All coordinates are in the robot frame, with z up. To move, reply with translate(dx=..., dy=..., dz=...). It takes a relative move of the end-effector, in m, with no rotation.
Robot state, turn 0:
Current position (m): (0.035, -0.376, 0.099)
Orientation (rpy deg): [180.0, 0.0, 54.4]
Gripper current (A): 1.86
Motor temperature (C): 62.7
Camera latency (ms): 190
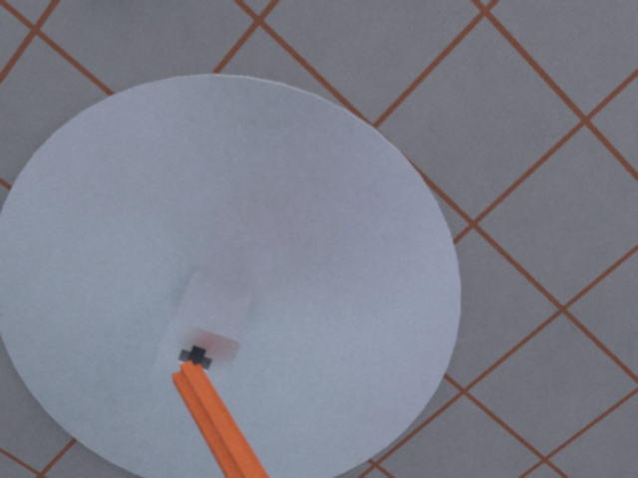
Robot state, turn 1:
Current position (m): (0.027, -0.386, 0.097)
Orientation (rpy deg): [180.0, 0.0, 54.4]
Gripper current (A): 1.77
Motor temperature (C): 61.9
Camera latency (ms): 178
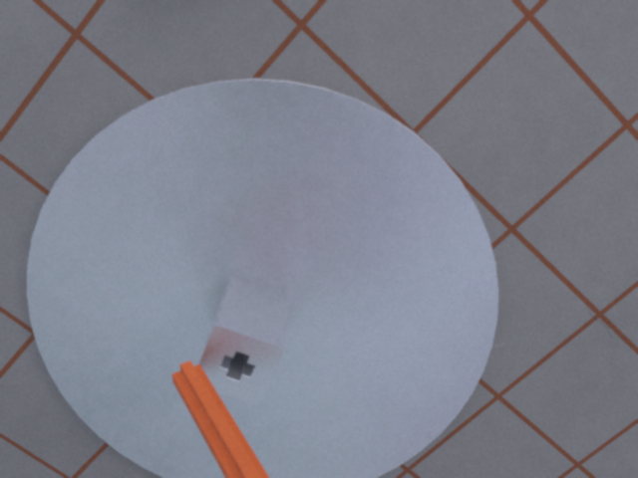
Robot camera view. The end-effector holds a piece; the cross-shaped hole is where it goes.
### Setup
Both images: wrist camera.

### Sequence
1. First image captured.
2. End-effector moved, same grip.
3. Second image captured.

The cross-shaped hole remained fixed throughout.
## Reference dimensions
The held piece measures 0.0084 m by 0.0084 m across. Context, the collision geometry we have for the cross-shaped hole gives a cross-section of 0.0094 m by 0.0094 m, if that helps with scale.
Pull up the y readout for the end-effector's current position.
-0.386
